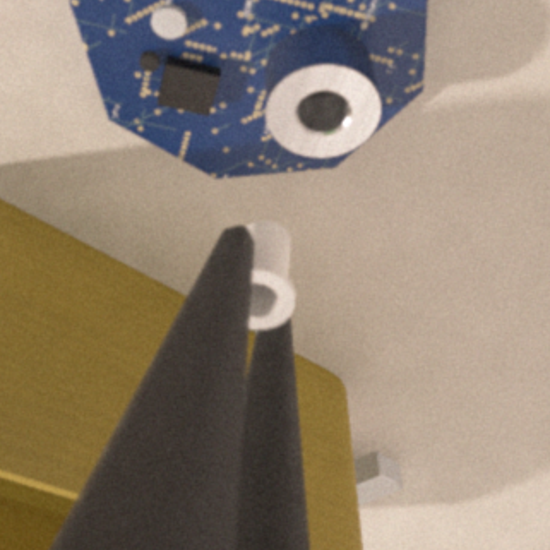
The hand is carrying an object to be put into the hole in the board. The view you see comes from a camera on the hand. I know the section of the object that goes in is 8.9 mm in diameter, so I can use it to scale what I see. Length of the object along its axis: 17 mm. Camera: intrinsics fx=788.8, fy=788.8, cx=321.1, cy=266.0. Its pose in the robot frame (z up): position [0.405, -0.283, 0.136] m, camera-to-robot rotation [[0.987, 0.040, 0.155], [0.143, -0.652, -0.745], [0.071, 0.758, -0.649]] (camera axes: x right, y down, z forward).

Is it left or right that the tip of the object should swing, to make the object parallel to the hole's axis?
left
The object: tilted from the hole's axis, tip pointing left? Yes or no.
no
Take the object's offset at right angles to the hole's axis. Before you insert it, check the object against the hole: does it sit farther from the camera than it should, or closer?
Farther
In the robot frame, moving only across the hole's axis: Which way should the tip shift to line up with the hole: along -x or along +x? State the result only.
+x
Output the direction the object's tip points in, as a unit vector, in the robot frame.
[0.13, -0.21, -0.97]
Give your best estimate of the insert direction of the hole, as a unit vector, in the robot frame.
[0.00, 0.00, -1.00]
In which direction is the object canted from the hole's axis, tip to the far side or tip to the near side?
far side
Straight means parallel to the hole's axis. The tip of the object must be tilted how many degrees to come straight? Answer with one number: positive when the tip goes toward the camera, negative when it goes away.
+13°
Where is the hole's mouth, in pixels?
[323, 113]
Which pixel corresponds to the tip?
[265, 241]
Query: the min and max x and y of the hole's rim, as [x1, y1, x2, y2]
[297, 92, 349, 133]
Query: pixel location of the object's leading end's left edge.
[240, 242]
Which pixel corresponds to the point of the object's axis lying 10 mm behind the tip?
[260, 275]
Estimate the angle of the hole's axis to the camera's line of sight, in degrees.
39
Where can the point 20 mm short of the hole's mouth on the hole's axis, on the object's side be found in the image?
[331, 186]
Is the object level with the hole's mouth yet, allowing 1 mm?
no
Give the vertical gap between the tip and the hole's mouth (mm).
24.7
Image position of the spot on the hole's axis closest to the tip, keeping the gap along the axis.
[334, 206]
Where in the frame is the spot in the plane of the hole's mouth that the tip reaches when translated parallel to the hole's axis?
[262, 149]
